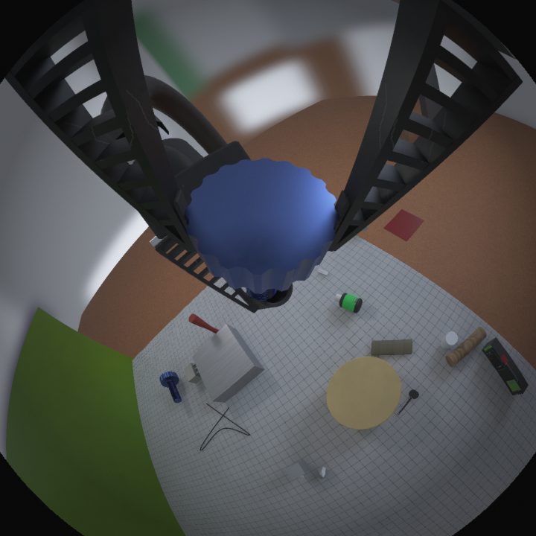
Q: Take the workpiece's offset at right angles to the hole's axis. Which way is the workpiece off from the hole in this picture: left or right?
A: left
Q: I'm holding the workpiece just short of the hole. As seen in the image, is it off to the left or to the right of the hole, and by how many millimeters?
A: To the left, 7.8 mm
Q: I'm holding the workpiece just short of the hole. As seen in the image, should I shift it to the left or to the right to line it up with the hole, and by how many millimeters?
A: To the right, 7.8 mm
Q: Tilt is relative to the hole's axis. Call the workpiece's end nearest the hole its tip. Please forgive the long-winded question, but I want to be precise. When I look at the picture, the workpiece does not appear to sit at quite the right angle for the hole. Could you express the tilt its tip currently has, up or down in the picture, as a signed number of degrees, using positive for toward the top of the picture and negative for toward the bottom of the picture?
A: -12°
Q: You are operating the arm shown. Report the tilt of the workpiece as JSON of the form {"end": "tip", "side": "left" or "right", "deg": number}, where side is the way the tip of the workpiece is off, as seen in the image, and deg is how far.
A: {"end": "tip", "side": "right", "deg": 9}
